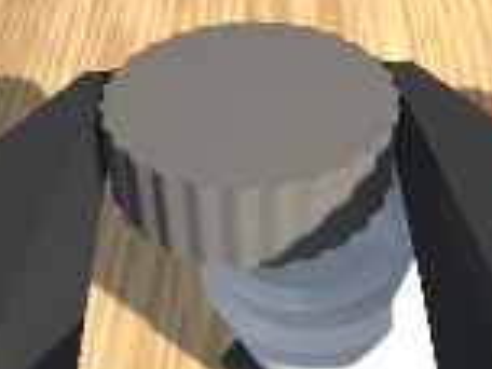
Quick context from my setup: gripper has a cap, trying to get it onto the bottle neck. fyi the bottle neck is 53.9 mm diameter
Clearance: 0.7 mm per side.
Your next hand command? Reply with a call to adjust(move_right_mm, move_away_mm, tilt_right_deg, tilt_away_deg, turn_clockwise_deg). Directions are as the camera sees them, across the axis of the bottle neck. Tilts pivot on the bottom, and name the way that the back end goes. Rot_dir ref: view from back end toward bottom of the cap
adjust(9.2, -3.4, -16, -15, 0)
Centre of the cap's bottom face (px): (251, 168)
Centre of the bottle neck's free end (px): (309, 202)
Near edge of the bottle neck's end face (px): (349, 295)
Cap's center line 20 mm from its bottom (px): (249, 92)
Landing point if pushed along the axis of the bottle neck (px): (267, 205)
